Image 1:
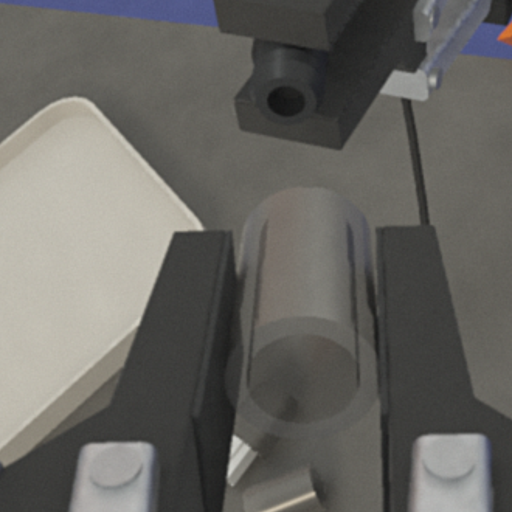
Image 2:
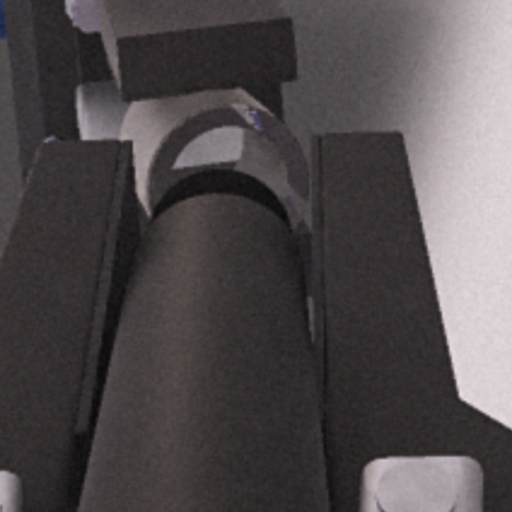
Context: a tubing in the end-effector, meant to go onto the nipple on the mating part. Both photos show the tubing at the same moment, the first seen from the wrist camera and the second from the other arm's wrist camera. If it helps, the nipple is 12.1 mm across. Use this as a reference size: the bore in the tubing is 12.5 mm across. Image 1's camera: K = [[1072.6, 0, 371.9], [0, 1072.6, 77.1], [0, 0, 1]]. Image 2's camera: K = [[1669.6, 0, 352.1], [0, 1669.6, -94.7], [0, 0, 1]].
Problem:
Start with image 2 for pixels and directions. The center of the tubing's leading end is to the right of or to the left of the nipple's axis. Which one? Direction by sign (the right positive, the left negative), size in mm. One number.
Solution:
+0.6
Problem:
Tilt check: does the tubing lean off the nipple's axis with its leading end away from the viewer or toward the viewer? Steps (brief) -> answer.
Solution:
Leading end at (229, 186)
20 mm back along its center line: (200, 152)
If it were straight, that would be at (230, 139)
The difference has a component of 13.0 px away from the viewer
At about 8.46 px/mm, that's 13.0 / 8.46 = 1.5 mm
Its tail end leans asin(1.5 / 20) = 4° that way, so its leading end points toward the viewer
Answer: toward
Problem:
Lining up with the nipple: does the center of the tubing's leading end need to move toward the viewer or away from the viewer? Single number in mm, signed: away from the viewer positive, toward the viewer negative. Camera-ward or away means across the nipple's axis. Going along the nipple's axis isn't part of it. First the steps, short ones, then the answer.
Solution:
Image 2: leading end at (229, 186), nipple at (220, 229)
Image 1: leading end at (306, 241), nipple at (286, 101)
Let g be the gap along the axis, d the offset away from image 2's camera, and s the offset to the right in image 2
s ≈ 0.6 mm
In image 2 it looks 4.4 mm out along the axis: 0.29 g - 0.96 d + 0.01 s = 4.4
In image 1 it looks 18.2 mm out along the axis: 0.6 g - 0.24 d + 0.76 s = 18.2
Solving: g = 31.6 mm, d = 5.0 mm
Answer: -5.0
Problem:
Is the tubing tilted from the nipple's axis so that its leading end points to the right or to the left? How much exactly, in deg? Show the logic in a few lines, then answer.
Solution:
Leading end at (229, 186)
20 mm back along its center line: (200, 152)
If it were straight, that would be at (230, 139)
The difference has a component of 29.6 px to the left
At about 8.66 px/mm, that's 29.6 / 8.66 = 3.4 mm
Its tail end leans asin(3.4 / 20) = 10° that way, so its leading end points to the right
Answer: 10 degrees right
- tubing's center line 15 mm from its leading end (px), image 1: (305, 310)
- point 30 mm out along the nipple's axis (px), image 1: (270, 234)
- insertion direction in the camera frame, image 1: [0.01, -0.58, 0.82]
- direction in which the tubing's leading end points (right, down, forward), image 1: [-0.04, -0.42, 0.91]
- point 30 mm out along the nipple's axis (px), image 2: (224, 142)
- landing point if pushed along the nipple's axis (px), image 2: (225, 286)
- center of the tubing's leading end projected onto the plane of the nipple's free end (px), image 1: (318, 100)
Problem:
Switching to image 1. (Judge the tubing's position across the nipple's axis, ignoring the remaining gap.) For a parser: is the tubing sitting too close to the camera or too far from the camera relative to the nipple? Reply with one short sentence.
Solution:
It is too close to the camera.
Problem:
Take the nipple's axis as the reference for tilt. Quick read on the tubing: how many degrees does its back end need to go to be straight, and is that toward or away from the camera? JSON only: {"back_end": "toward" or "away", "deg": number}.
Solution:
{"back_end": "away", "deg": 11}
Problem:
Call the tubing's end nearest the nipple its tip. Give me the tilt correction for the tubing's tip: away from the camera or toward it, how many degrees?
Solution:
Toward the camera, 11°
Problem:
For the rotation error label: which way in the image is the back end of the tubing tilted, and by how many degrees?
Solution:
Right, 2°
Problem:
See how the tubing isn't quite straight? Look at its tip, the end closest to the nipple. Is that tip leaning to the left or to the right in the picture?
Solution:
Left
